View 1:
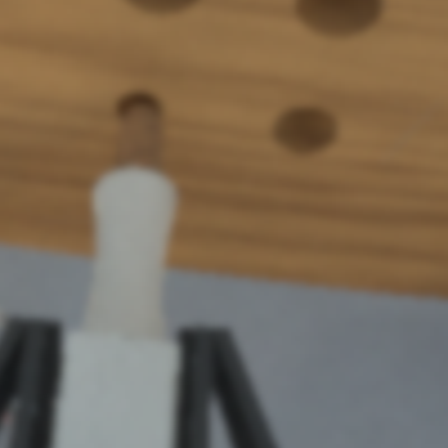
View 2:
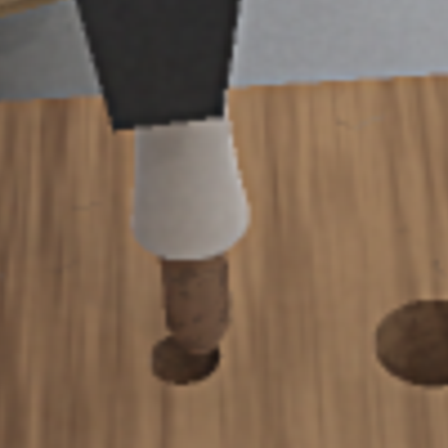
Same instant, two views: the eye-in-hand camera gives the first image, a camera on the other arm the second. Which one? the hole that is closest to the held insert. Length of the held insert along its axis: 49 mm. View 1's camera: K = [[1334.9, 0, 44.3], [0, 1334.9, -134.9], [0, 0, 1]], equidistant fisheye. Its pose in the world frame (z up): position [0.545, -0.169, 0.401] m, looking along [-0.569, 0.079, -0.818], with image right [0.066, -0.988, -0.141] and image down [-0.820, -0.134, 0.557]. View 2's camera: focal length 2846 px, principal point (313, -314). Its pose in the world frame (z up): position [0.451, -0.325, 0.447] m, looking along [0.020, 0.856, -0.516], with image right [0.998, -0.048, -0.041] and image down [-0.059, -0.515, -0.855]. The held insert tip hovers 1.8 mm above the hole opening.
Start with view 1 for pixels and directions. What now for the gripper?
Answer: Move the held insert 1.3 mm away from the camera. Then guide it straight in.
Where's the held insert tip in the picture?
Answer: (142, 113)
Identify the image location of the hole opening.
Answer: (140, 109)
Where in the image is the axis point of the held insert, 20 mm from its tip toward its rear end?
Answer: (130, 256)
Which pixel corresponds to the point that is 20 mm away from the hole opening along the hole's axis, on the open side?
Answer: (121, 249)
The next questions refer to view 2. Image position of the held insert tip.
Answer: (200, 341)
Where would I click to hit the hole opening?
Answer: (184, 358)
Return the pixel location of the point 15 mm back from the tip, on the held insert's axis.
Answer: (187, 188)
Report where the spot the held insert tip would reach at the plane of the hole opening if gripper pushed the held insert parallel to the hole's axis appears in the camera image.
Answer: (202, 360)
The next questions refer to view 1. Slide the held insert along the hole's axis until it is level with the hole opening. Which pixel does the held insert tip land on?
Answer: (144, 101)
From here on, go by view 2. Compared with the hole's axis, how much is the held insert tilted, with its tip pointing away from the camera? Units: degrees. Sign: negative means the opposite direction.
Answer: 1.5
